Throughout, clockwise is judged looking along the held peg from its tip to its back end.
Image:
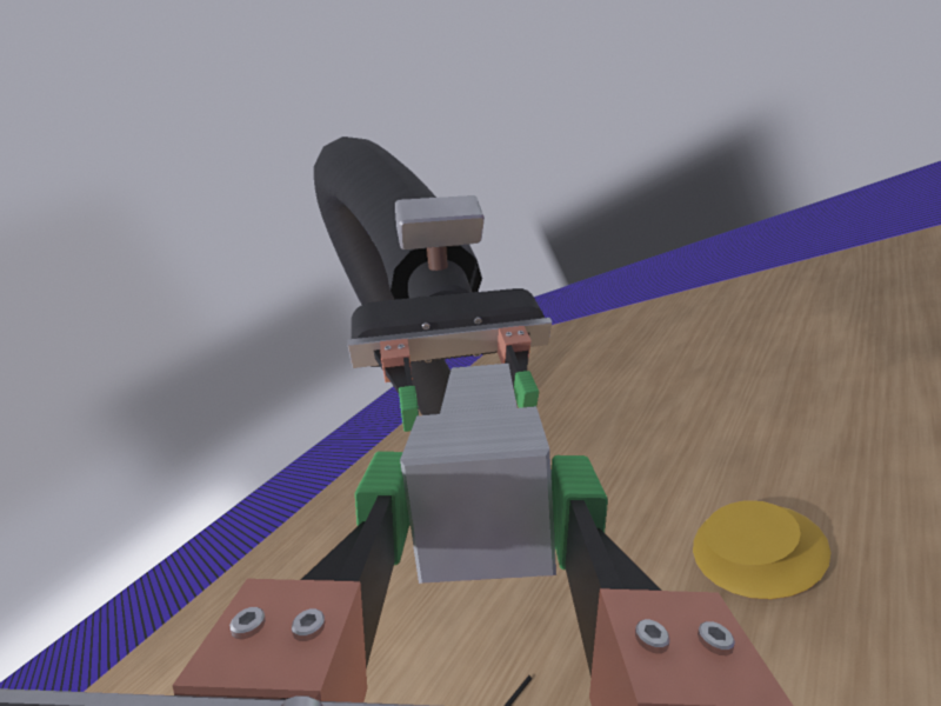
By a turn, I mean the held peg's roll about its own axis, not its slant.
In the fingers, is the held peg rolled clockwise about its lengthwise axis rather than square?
yes

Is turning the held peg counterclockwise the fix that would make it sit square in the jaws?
yes
